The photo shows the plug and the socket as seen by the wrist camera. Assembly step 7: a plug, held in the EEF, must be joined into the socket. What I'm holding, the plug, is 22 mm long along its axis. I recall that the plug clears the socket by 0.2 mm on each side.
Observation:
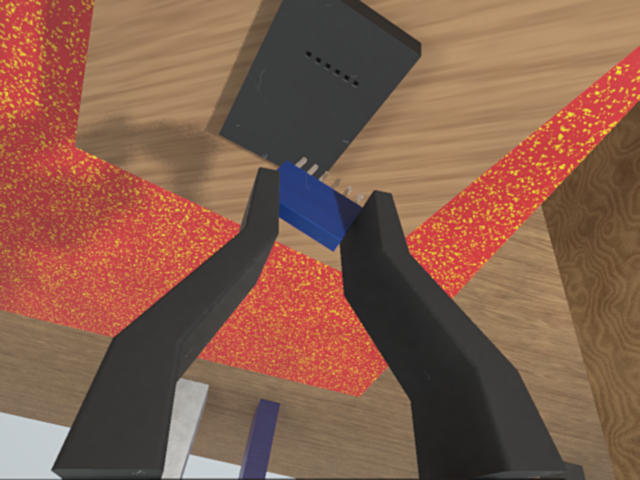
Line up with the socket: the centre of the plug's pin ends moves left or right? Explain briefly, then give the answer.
Leading end at [333, 177], socket at [332, 69]
Gap along the axis ≈ 43.9 mm
Pushed straight in, it lands at [349, 88]
Its miss has a component of 20.3 px right
Scale that way ≈ 3.12 px/mm
Offset = 20.3 / 3.12 = 6.5 mm
Answer: left
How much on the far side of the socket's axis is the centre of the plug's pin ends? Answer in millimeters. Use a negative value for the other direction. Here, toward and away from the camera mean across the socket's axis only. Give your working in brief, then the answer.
Leading end at [333, 177], socket at [332, 69]
Gap along the axis ≈ 43.9 mm
Pushed straight in, it lands at [349, 88]
Its miss has a component of 15.0 px farther from the camera
Scale that way ≈ 2.91 px/mm
Offset = 15.0 / 2.91 = 5.2 mm
Answer: 5.2
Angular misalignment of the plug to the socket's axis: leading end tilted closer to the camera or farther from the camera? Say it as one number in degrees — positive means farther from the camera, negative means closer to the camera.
9
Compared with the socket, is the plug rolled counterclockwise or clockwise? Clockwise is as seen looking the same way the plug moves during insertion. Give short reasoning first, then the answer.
Across its leading end, its midline runs from [303, 158] to [363, 195]
Matched to the socket, that would run from [305, 153] to [360, 200]
So it's rolled about 11° counterclockwise
Answer: counterclockwise
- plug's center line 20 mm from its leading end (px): [298, 216]
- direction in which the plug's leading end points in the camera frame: [0.42, -0.55, 0.72]
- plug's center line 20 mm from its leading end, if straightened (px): [322, 233]
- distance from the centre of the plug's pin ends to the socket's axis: 8.3 mm
